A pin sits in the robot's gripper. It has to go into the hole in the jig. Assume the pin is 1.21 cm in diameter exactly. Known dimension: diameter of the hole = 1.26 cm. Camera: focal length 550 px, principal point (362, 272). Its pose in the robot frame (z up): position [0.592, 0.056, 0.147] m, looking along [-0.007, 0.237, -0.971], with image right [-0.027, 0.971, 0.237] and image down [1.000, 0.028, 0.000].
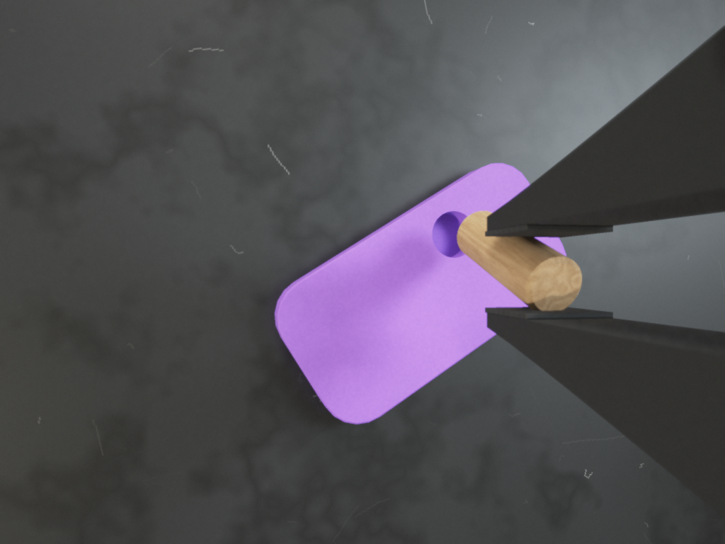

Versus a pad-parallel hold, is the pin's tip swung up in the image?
yes
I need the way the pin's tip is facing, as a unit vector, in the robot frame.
[-0.36, -0.02, -0.93]
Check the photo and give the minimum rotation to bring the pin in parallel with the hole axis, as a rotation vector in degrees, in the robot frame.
[1, -21, 0]
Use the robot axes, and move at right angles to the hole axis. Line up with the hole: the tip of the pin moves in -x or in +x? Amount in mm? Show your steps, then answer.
Move down in the image ≈ -0.7 mm, along [0.98, 0.19, 0.00]
Move away from the camera ≈ -1.0 mm, along [-0.19, 0.98, 0.00]
x: -0.7 × 0.98 + -1.0 × -0.19 = -0.5 mm
Answer: -x, 0.5 mm
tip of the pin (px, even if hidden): (478, 233)
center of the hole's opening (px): (454, 234)
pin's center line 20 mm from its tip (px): (517, 260)
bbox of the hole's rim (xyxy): [432, 211, 475, 257]
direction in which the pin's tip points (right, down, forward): [-0.23, -0.36, 0.90]
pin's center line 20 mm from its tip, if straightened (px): (519, 226)
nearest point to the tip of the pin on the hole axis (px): (474, 231)
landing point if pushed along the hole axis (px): (457, 236)
